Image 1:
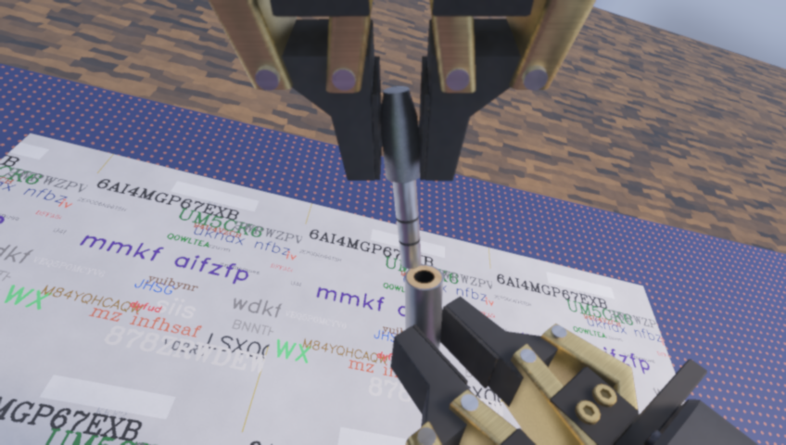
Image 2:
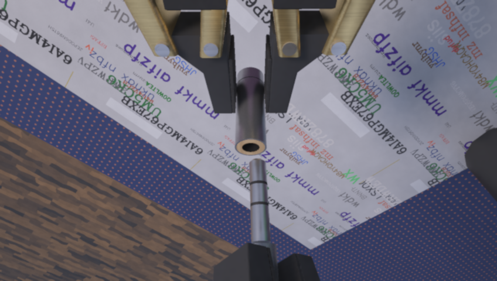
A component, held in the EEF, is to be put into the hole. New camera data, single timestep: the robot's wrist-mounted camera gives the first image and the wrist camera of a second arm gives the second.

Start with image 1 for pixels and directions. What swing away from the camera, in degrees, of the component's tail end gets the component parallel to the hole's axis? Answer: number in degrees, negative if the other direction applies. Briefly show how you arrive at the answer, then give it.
If it were straight, the component would be seen about 51° from end-on
It's seen about 54° from end-on
Its tail end leans 54 - 51 = 3° away from the camera, so its tip points towards the camera
Answer: -3
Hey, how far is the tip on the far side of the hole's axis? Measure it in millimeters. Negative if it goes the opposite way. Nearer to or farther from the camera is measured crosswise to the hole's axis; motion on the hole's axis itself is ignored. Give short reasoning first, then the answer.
Image 1: tip at [411, 265], hole at [424, 276]
Image 2: tip at [257, 160], hole at [250, 147]
Let g be the gap along the axis, d the offset away from image 1's camera, and s the offset to the right in image 1
s ≈ -3.9 mm
In image 1 it looks 3.4 mm out along the axis: 0.76 g + 0.65 d + 0.01 s = 3.4
In image 2 it looks 2.5 mm across the axis (right is positive): -0.66 d - 0.75 s = 2.5
Solving: g = 4.0 mm, d = 0.6 mm
Answer: 0.6
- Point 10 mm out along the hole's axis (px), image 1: [424, 250]
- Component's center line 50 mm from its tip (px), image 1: [397, 100]
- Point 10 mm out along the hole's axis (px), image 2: [250, 171]
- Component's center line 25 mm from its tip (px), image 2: [260, 229]
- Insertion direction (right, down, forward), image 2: [0.00, -0.83, 0.56]
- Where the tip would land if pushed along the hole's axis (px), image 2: [257, 151]
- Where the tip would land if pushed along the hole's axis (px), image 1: [411, 275]
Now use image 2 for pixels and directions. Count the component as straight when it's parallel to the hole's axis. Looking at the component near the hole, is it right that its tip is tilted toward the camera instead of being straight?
Yes
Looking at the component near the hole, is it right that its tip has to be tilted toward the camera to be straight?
No
